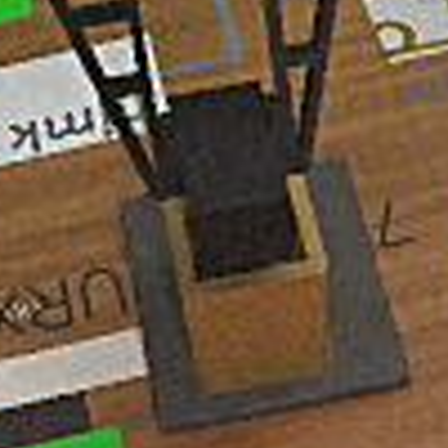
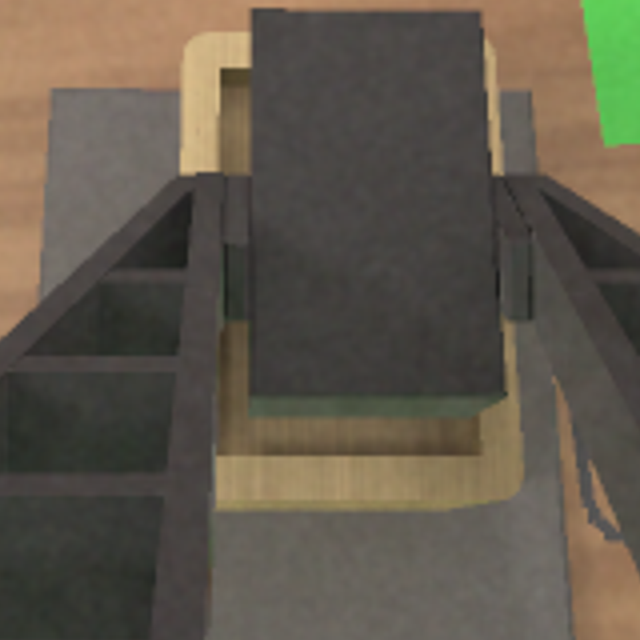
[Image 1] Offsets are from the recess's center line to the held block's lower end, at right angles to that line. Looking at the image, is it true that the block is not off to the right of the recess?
Yes

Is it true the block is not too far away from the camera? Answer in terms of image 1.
Yes
